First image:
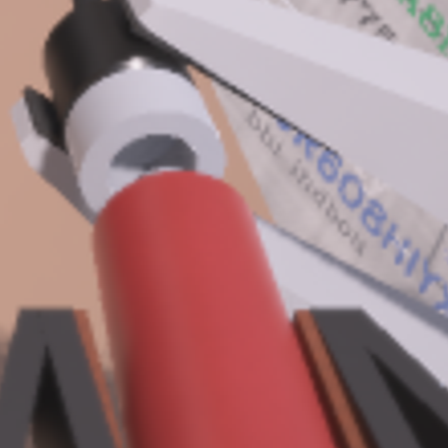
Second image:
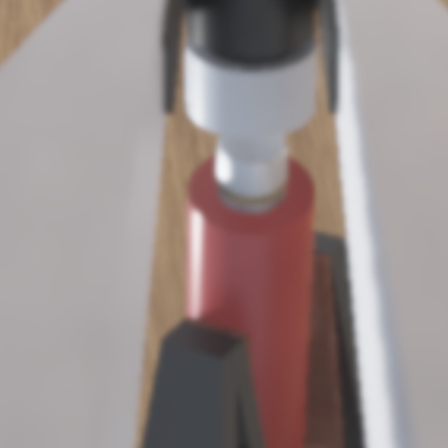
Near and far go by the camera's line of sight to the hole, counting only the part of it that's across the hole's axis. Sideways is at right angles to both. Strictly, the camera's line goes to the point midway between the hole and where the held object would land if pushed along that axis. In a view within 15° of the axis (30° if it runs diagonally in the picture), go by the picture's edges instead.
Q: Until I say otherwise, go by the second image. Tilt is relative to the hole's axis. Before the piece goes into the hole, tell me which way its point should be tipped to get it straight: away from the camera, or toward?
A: Away
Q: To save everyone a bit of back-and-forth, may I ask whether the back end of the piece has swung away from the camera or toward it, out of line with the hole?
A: Away
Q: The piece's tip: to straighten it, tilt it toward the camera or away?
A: Away, by 8.4°.
